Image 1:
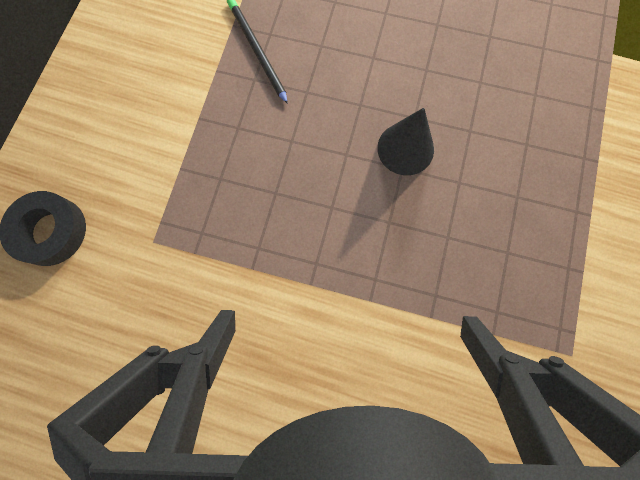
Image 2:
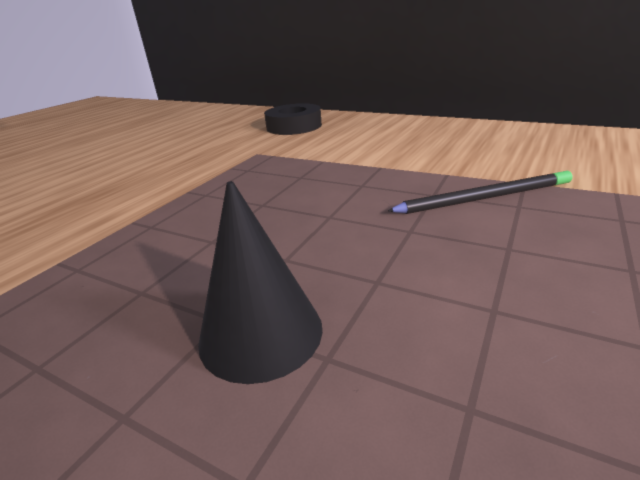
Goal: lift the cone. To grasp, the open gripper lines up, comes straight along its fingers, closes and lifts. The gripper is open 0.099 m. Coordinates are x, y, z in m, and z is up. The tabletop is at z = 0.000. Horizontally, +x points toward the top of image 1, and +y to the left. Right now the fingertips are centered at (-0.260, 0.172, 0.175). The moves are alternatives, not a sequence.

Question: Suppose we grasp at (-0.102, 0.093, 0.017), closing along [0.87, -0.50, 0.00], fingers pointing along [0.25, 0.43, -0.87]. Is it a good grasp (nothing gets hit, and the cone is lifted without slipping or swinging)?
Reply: No.

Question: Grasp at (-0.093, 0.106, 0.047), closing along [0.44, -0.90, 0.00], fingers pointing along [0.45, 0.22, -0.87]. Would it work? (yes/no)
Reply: yes

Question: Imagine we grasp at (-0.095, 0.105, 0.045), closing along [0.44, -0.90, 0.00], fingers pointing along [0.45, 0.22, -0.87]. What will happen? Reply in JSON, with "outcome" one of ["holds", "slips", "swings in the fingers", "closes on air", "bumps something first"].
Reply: {"outcome": "holds"}

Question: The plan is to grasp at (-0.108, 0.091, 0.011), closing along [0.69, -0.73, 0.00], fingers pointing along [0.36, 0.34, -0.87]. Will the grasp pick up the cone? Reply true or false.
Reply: false

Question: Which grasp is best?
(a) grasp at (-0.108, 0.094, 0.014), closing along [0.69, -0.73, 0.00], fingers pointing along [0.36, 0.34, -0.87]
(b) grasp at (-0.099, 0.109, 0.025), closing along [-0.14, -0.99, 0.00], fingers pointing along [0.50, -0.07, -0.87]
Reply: (b)

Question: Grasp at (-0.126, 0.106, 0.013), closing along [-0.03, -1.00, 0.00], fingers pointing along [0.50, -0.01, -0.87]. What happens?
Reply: The fingers miss it, and close on air.

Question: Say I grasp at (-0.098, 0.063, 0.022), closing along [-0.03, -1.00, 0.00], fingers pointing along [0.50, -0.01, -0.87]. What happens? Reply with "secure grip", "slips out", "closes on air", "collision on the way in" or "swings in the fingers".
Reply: collision on the way in

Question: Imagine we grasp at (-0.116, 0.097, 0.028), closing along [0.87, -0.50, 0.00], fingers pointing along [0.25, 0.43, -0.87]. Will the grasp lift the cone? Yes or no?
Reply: No

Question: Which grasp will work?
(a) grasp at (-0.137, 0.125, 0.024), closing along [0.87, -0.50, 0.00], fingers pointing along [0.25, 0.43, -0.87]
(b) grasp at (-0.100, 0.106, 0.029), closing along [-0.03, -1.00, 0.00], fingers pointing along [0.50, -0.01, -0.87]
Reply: (b)
